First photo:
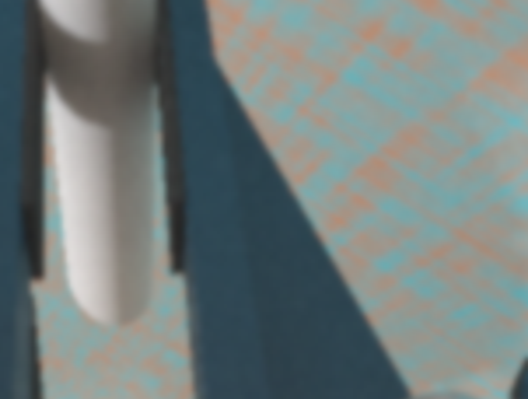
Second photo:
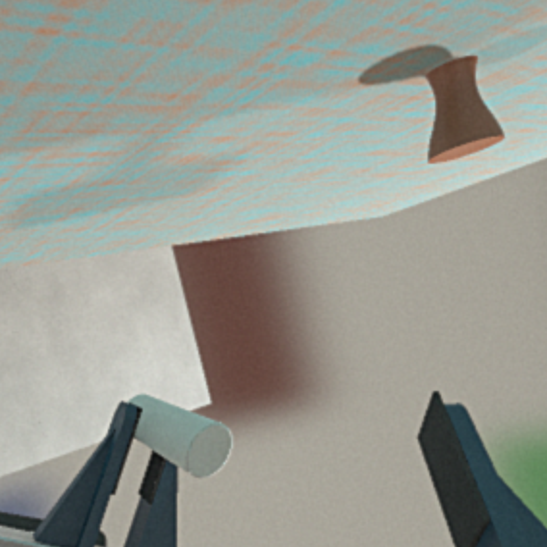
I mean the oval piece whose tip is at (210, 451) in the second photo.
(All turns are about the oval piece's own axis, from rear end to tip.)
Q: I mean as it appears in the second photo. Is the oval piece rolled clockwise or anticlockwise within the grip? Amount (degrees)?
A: 15° clockwise

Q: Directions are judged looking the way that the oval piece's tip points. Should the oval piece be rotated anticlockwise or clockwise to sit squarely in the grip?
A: clockwise

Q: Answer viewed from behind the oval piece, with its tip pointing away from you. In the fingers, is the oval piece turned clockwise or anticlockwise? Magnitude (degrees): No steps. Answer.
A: 15° anticlockwise

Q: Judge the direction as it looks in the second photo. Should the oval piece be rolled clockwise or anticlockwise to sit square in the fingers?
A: anticlockwise
